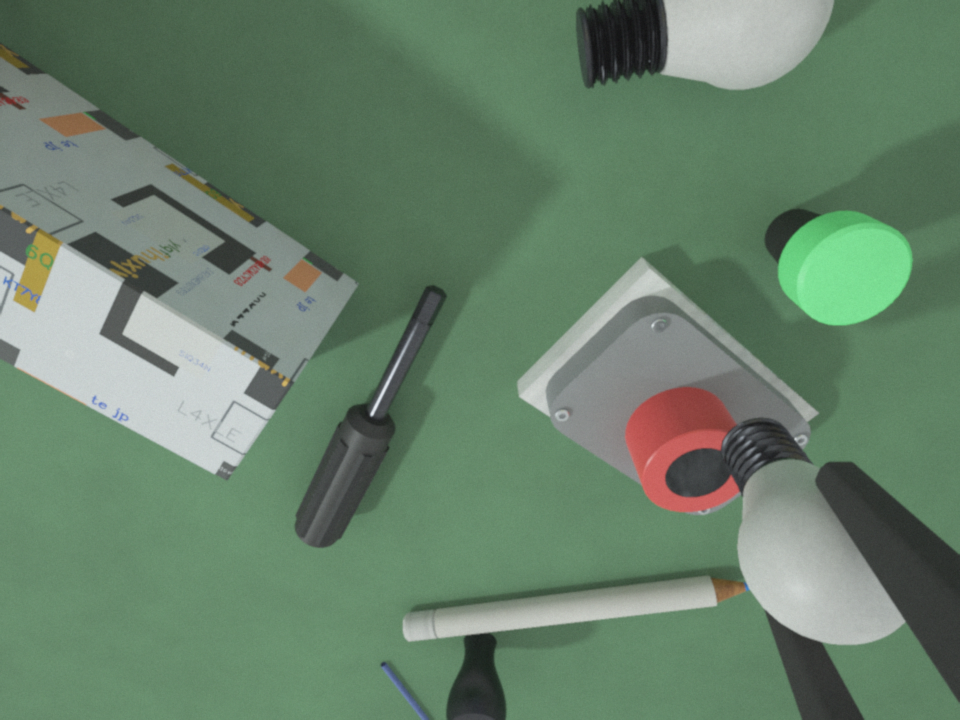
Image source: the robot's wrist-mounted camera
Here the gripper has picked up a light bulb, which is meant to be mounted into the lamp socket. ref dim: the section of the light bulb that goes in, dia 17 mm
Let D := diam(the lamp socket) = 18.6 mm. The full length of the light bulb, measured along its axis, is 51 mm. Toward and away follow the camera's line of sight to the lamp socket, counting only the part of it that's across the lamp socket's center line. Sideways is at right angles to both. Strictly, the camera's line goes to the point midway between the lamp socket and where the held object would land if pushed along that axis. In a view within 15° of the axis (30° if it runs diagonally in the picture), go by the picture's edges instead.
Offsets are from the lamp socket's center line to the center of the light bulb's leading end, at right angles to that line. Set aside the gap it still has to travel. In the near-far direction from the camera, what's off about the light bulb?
It's too near the camera.

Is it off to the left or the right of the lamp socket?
right

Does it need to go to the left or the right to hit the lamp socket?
left

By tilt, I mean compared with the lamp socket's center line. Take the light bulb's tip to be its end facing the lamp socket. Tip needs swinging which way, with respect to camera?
Toward the camera.
